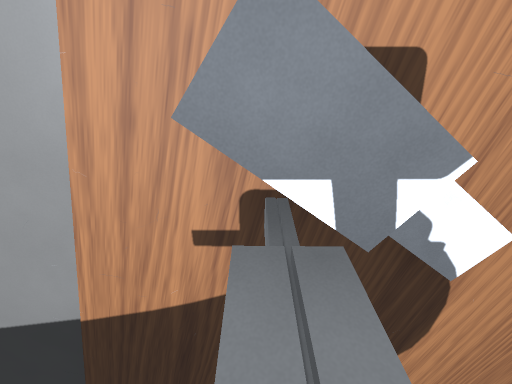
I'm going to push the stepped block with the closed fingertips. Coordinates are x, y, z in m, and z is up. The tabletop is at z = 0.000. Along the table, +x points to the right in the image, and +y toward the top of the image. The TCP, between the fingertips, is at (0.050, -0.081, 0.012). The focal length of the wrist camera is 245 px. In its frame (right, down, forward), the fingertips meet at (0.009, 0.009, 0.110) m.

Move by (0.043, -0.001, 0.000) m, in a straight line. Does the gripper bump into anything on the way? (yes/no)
yes
